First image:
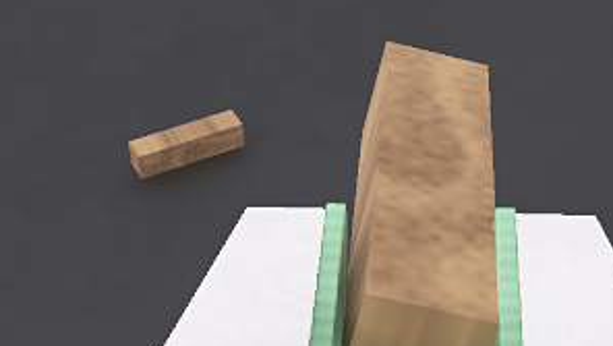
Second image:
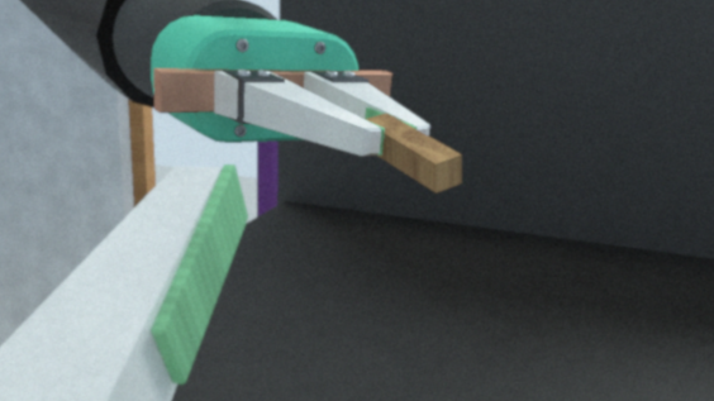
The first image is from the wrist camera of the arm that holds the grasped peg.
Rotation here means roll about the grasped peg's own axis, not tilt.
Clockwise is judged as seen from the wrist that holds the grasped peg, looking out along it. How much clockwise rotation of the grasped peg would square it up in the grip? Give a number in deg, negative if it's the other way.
-13
